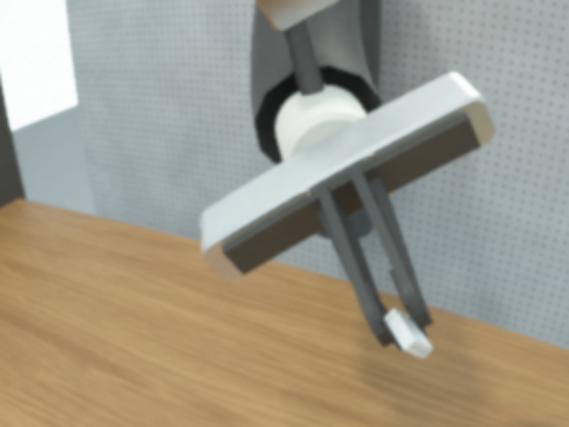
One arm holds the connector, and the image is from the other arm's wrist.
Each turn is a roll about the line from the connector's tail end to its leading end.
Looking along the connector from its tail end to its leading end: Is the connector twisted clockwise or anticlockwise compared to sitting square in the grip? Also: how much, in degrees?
Clockwise, 17.1 deg

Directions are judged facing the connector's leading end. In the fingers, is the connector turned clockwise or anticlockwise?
Anticlockwise

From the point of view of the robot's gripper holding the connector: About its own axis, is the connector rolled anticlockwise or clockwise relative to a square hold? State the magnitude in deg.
Clockwise, 17.1 deg

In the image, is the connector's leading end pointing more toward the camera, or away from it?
Toward
